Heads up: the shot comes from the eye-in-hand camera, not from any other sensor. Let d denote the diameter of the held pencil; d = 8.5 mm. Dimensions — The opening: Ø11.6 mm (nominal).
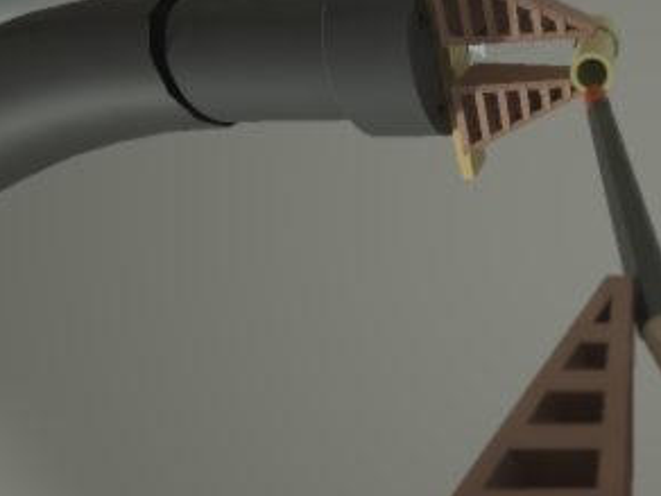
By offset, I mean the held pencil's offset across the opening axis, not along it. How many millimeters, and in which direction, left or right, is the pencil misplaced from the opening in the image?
2.3 mm, right
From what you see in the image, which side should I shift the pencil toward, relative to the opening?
The left
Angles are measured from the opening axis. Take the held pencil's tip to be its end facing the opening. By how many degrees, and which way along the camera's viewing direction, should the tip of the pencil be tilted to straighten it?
2° toward the camera
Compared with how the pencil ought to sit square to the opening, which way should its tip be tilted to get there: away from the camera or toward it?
Toward it
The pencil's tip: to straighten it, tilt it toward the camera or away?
Toward, by 2°.
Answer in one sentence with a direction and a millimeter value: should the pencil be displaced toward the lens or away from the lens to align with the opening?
It should be displaced 4.1 mm toward the lens.
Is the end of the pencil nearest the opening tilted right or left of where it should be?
left
